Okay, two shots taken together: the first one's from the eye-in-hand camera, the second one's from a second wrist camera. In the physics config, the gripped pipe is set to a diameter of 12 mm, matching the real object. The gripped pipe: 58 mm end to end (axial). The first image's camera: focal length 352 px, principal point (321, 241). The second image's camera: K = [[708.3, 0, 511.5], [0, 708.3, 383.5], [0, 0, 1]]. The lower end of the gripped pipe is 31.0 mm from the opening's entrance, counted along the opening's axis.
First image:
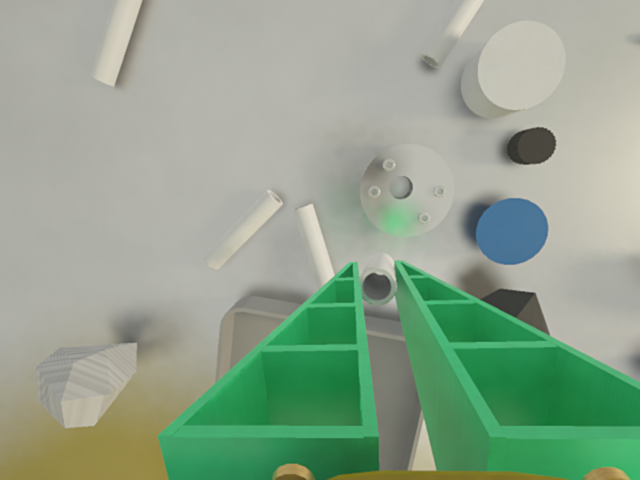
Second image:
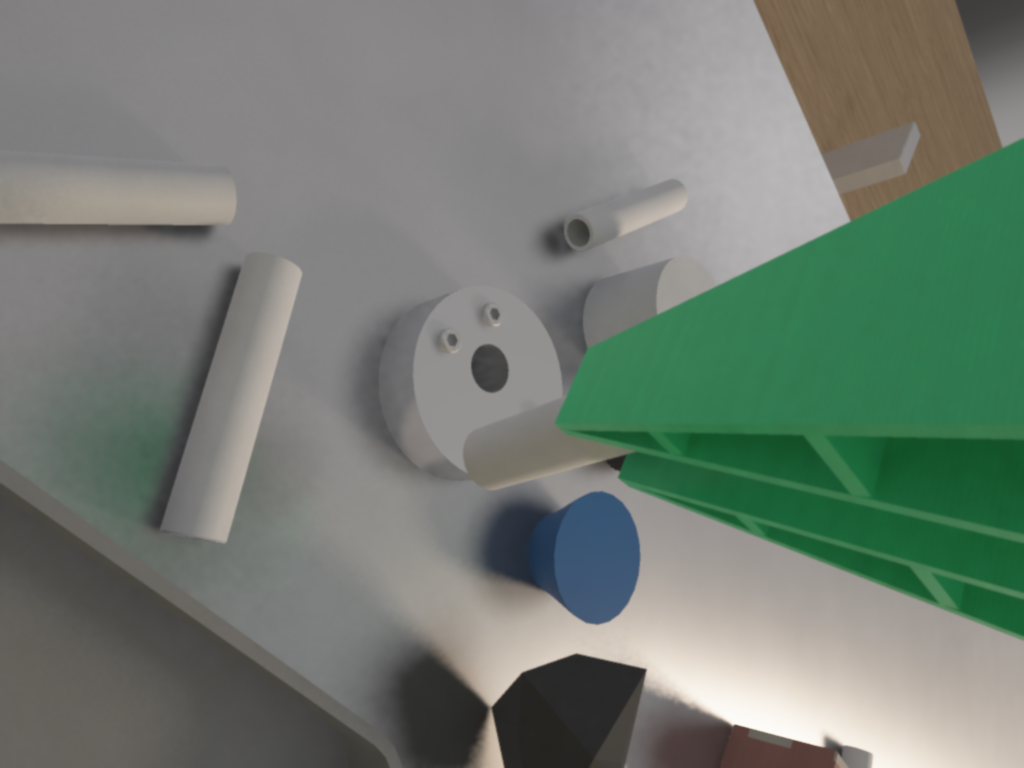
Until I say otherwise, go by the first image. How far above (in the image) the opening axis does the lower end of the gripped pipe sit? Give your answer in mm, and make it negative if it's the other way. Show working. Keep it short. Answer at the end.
Leading end at (381, 265), opening at (401, 187)
Gap along the axis ≈ 31.0 mm
Pushed straight in, it lands at (378, 250)
Its miss has a component of 63.2 px toward the bottom of the picture
Scale that way ≈ 1.83 px/mm
Offset = 63.2 / 1.83 = 34.5 mm
Answer: -34.5
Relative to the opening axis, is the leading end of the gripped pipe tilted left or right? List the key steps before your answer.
Leading end at (381, 265)
50 mm back along its center line: (377, 282)
If it were straight, that would be at (388, 305)
The difference has a component of 11.4 px left
At about 3.06 px/mm, that's 11.4 / 3.06 = 3.7 mm
Its rear end leans asin(3.7 / 50) = 4° that way, so its leading end points right
Answer: Right
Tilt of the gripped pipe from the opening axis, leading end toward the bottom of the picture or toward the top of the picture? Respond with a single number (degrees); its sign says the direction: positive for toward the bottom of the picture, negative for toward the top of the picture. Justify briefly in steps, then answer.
Leading end at (381, 265)
50 mm back along its center line: (377, 282)
If it were straight, that would be at (388, 305)
The difference has a component of 22.0 px toward the top of the picture
At about 2.87 px/mm, that's 22.0 / 2.87 = 7.7 mm
Its rear end leans asin(7.7 / 50) = 9° that way, so its leading end points toward the bottom of the picture
Answer: 9
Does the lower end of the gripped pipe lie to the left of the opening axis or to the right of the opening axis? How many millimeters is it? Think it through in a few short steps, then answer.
Leading end at (381, 265), opening at (401, 187)
Gap along the axis ≈ 31.0 mm
Pushed straight in, it lands at (378, 250)
Its miss has a component of 20.3 px left
Scale that way ≈ 1.87 px/mm
Offset = 20.3 / 1.87 = 10.9 mm
Answer: 10.9 mm left
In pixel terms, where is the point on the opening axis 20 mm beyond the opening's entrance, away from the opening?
(405, 189)
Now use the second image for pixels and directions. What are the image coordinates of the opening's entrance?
(490, 368)
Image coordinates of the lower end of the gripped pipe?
(487, 458)
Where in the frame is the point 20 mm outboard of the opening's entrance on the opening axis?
(546, 356)
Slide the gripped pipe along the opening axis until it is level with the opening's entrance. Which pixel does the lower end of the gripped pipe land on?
(397, 463)
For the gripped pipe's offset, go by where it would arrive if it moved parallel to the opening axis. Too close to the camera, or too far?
Too close.
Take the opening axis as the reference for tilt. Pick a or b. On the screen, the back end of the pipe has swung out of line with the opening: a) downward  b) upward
b
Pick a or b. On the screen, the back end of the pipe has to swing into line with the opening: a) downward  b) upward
a
